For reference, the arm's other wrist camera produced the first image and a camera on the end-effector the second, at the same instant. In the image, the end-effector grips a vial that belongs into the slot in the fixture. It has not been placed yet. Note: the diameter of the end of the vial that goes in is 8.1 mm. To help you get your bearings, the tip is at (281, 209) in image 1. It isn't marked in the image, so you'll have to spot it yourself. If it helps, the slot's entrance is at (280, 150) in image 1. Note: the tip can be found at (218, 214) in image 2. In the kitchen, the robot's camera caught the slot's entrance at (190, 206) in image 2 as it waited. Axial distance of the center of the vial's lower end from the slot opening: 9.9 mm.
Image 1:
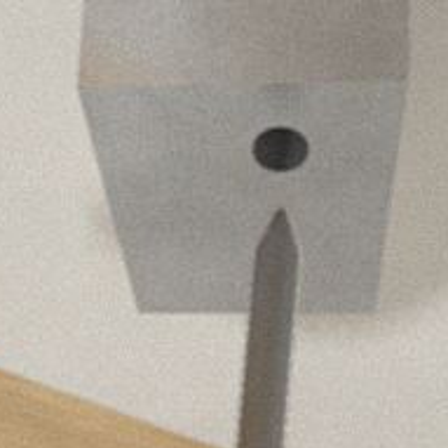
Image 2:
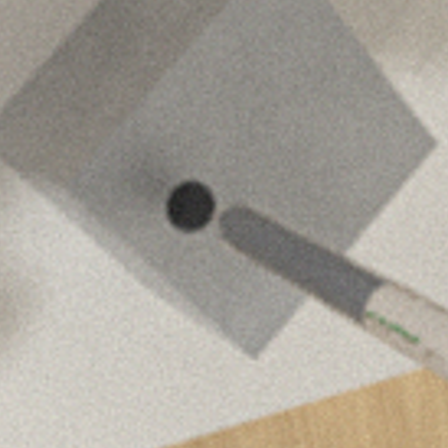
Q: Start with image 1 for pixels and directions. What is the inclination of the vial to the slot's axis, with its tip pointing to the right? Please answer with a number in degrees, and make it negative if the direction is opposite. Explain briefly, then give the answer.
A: Tip at (281, 209)
30 mm back along its center line: (265, 382)
If it were straight, that would be at (274, 384)
The difference has a component of 9.0 px to the left
At about 6.5 px/mm, that's 9.0 / 6.5 = 1.4 mm
Its back end leans asin(1.4 / 30) = 3° that way, so its tip points to the right
Final answer: 3
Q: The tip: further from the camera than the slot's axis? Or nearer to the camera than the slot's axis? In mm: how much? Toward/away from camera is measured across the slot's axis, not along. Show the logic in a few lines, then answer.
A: Image 1: tip at (281, 209), slot at (280, 150)
Image 2: tip at (218, 214), slot at (190, 206)
Let g be the gap along the axis, d the offset away from image 1's camera, and s the offset to the right in image 1
s ≈ 0.5 mm
In image 1 it looks 7.9 mm out along the axis: 0.74 g + 0.67 d = 7.9
In image 2 it looks -0.9 mm across the axis (down is positive): -0.95 d - 0.32 s = -0.9
Solving: g = 10.0 mm, d = 0.8 mm
Final answer: 0.8 mm further
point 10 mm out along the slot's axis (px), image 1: (278, 206)
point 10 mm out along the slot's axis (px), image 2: (217, 220)
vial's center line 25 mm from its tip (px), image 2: (295, 258)
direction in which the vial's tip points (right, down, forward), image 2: [-0.57, -0.39, 0.72]
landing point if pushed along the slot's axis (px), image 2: (192, 201)
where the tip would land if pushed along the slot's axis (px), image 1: (283, 154)
